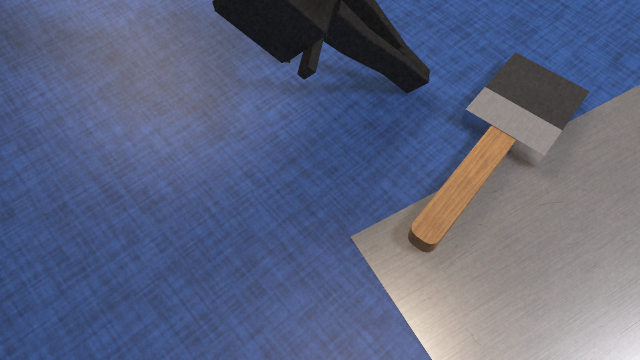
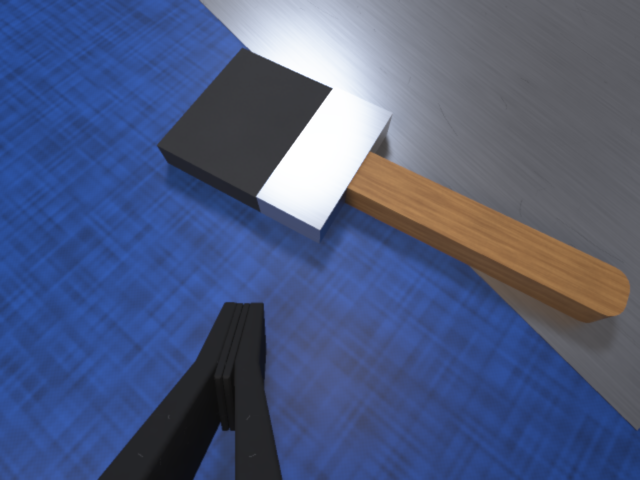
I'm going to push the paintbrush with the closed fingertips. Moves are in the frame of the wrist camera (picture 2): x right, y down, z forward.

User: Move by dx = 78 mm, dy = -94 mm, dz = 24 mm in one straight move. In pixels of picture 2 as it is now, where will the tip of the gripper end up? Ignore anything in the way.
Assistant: (460, 68)

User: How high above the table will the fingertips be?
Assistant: 22 mm

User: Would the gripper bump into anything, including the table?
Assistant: Yes.
